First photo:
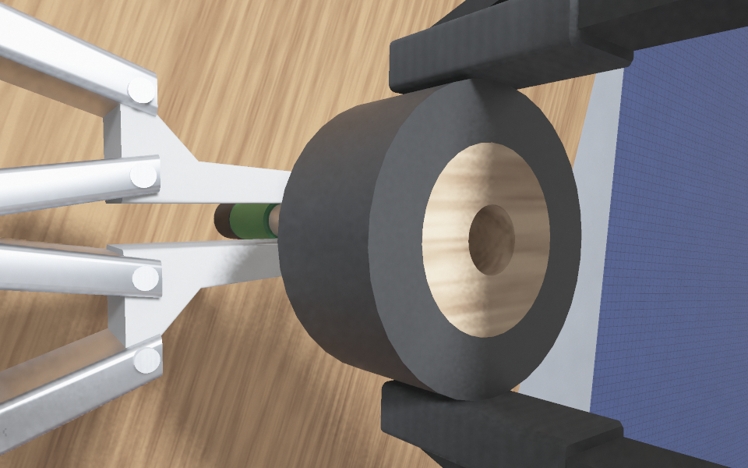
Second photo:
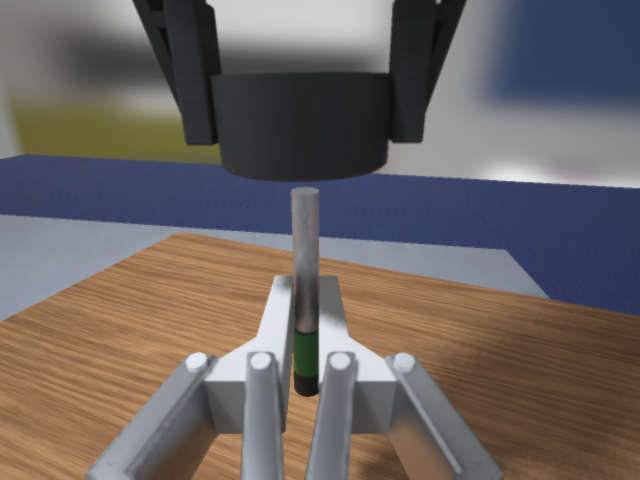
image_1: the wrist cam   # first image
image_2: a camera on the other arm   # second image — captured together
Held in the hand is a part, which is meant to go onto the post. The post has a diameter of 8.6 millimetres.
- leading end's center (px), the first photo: (391, 236)
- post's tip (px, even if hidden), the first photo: (422, 225)
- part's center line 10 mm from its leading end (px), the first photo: (438, 238)
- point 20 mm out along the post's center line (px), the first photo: (509, 228)
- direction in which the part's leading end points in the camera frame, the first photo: [-0.63, -0.02, 0.78]
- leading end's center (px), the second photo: (305, 162)
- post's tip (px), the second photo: (305, 190)
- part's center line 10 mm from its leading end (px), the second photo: (303, 119)
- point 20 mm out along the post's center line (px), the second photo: (303, 122)
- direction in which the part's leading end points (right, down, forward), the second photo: [0.02, 0.92, 0.40]
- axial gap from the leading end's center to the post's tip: 12 mm
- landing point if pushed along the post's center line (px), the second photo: (305, 209)
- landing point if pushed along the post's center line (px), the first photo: (343, 233)
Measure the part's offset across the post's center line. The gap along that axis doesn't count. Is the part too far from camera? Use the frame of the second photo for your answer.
No
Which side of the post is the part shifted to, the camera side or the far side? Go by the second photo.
The camera side, 18 mm.
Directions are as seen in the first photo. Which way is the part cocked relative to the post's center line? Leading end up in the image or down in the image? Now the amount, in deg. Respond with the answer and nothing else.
down, 0.9°
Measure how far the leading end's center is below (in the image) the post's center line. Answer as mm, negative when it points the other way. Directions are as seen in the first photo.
2
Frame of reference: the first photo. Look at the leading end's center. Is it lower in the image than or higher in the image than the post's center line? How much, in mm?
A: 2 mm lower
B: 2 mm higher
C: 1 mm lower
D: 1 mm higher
A
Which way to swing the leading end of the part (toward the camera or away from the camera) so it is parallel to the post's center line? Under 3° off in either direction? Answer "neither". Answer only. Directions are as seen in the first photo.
neither
